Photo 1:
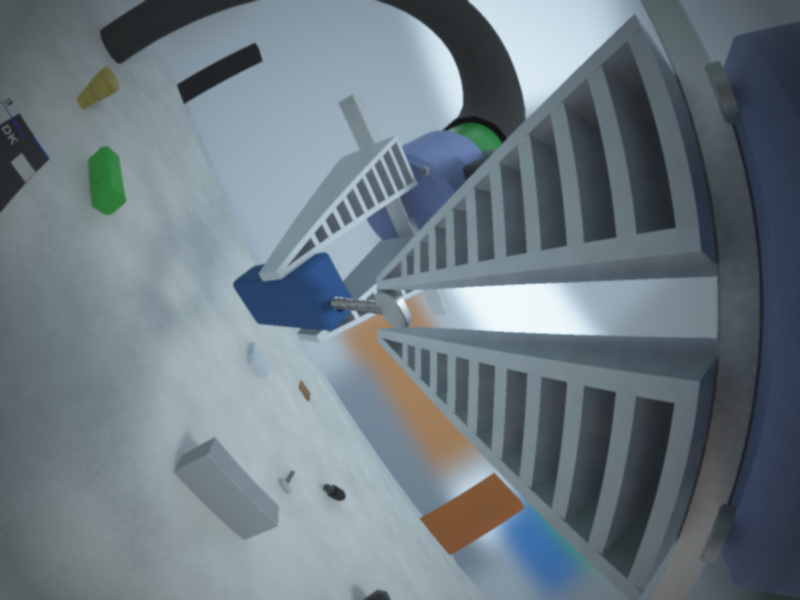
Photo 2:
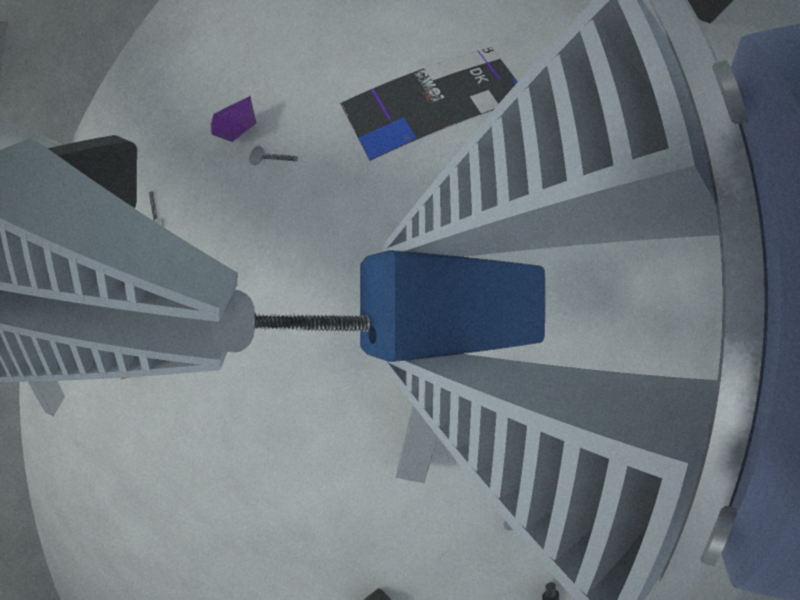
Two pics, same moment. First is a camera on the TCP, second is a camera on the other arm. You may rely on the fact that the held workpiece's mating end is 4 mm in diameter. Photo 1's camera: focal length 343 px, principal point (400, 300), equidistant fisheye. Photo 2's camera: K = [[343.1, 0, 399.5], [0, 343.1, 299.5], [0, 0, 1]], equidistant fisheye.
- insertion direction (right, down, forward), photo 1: [-0.77, 0.01, 0.63]
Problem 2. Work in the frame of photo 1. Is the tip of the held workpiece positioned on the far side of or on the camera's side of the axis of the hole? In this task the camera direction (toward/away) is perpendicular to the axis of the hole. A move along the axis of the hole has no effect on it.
camera's side
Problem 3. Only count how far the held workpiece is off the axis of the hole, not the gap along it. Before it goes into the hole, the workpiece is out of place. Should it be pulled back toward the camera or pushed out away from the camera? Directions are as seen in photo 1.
Pushed out
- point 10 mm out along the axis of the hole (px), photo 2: (331, 337)
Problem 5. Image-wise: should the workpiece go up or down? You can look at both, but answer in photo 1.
Down
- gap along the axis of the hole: 0 mm
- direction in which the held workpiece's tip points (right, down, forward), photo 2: [0.93, 0.03, 0.37]
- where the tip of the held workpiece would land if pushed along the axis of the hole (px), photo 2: (369, 323)
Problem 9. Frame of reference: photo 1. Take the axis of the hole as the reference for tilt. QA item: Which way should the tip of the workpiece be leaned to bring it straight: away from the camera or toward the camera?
The tip should be leaned 8° toward the camera.
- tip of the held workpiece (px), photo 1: (335, 302)
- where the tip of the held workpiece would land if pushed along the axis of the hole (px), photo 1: (334, 302)
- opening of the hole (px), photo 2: (372, 335)
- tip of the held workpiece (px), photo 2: (368, 323)
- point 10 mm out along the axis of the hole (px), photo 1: (359, 306)
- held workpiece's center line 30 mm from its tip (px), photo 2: (238, 320)
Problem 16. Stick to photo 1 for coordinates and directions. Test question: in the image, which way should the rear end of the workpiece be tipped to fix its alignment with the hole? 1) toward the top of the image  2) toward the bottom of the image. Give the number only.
1
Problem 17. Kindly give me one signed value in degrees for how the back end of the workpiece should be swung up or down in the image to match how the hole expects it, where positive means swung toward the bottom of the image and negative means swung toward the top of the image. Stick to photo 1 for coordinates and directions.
-4°
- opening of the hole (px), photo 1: (339, 306)
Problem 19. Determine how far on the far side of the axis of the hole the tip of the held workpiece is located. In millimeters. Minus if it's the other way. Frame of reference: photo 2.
1
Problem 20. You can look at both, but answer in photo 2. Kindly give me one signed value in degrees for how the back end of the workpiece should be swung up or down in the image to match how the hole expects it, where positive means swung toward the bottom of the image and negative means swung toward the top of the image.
+3°
